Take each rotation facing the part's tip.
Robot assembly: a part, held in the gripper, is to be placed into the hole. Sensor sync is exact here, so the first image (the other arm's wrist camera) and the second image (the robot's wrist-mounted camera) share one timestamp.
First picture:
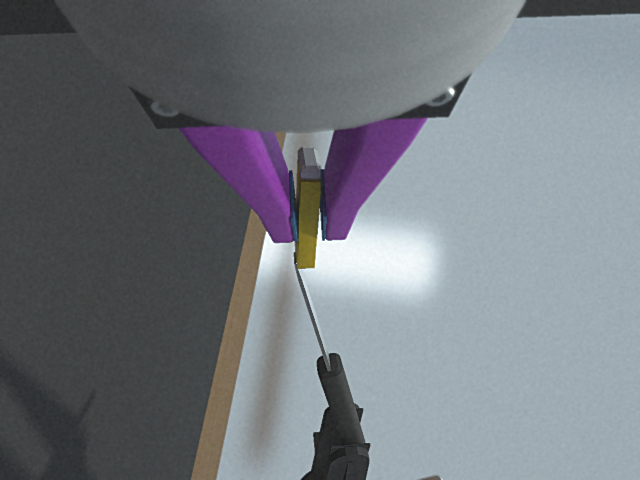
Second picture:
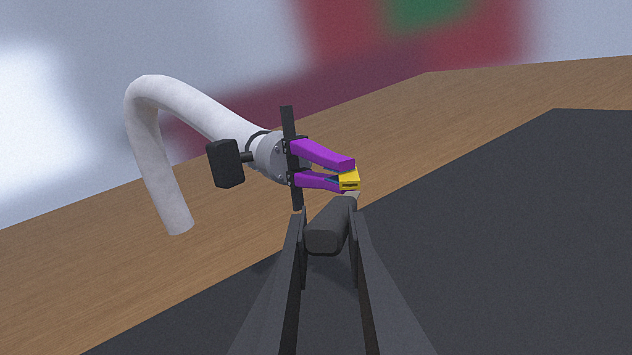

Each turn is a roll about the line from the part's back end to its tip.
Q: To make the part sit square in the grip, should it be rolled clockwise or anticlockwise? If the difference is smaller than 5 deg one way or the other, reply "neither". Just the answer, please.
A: neither
